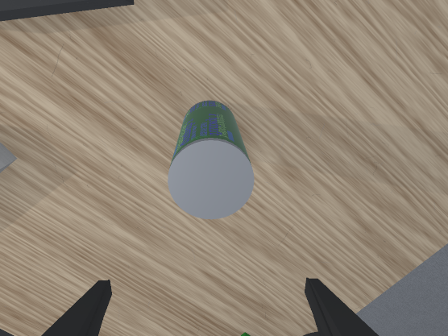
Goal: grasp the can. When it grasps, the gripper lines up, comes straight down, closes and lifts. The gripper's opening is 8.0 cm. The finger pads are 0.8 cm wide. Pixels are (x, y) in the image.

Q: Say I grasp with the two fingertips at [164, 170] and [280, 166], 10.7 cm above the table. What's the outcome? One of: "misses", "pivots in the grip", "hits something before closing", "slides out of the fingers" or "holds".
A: holds
